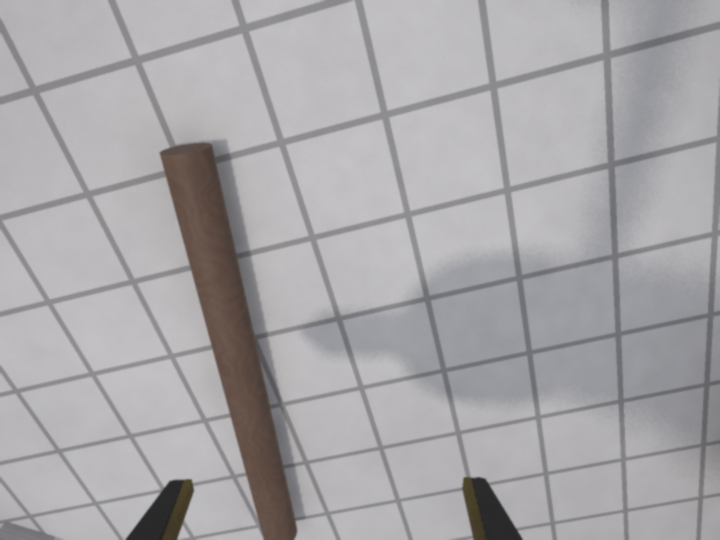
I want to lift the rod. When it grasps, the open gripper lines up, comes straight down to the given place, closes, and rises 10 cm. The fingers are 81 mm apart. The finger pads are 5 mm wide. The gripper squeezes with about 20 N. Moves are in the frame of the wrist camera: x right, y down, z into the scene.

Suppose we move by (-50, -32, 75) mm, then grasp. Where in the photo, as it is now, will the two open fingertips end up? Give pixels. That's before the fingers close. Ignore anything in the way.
(137, 342) and (317, 340)

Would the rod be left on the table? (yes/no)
no

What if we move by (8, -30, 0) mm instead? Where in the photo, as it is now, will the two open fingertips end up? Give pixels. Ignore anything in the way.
(218, 386) and (487, 384)
